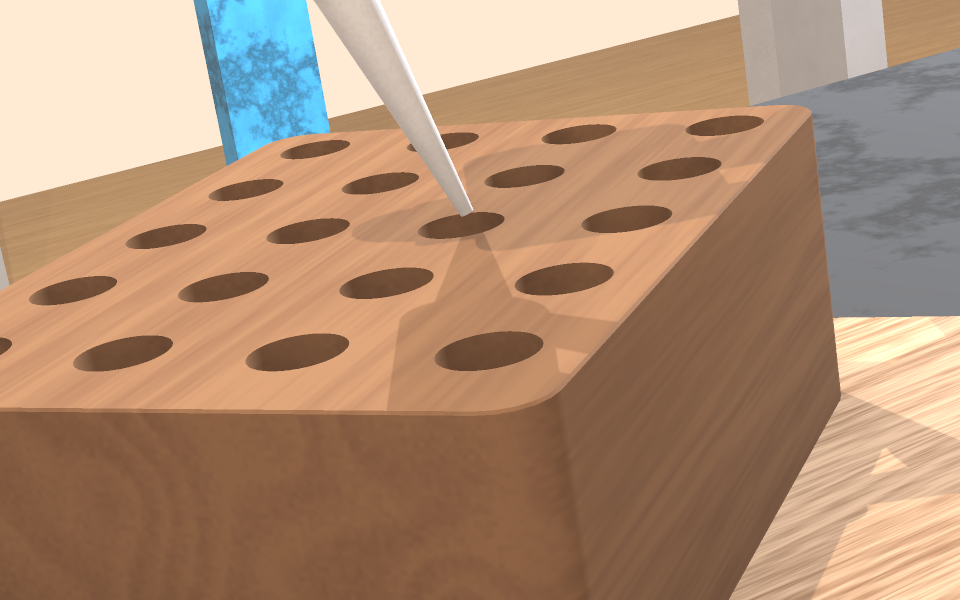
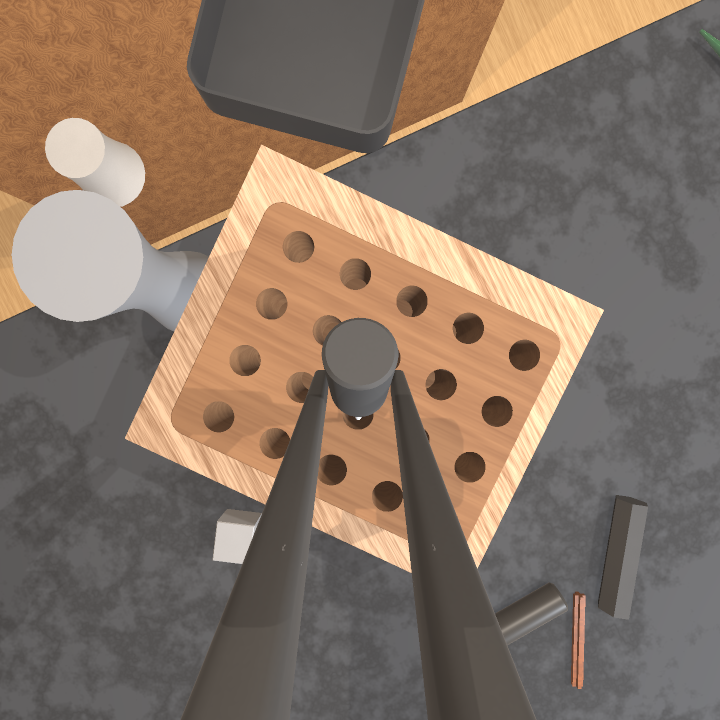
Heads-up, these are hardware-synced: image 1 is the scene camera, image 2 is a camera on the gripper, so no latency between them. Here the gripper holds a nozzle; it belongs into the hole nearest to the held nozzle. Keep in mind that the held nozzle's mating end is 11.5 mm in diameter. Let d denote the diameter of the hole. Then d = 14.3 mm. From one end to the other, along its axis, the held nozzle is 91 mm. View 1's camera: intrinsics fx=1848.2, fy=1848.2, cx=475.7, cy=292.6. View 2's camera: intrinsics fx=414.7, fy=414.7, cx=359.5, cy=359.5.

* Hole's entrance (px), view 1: (461, 225)
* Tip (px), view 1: (467, 212)
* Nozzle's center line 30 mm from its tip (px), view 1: (376, 51)
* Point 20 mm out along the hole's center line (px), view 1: (441, 105)
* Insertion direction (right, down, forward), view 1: [0.15, 0.94, 0.30]
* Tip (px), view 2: (358, 417)
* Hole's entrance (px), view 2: (358, 414)
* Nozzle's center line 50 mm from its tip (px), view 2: (358, 391)
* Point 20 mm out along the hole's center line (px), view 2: (358, 421)
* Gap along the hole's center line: 1.9 mm
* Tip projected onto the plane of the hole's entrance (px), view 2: (358, 416)
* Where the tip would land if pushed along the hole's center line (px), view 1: (468, 223)
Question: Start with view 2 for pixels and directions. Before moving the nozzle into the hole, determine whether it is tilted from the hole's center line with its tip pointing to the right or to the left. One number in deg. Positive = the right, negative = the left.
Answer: 0
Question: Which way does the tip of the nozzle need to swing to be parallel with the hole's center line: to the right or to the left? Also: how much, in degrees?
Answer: 0°
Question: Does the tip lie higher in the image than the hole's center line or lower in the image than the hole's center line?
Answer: Lower
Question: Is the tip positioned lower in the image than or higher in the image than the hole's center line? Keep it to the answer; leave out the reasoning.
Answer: Lower
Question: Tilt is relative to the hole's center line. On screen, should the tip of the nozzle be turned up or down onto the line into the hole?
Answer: up
